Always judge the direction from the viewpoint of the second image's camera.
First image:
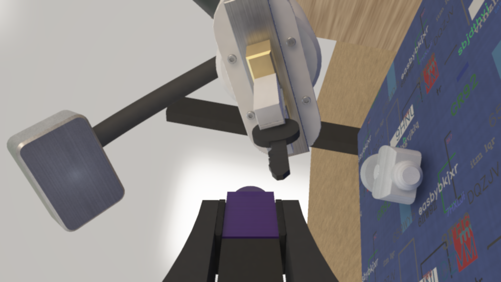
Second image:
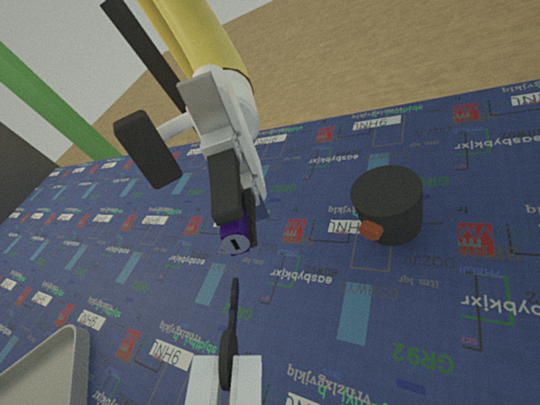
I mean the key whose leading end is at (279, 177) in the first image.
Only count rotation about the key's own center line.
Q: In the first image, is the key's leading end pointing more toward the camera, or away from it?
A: Toward
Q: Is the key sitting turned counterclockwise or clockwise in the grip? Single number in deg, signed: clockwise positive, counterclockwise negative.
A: -7
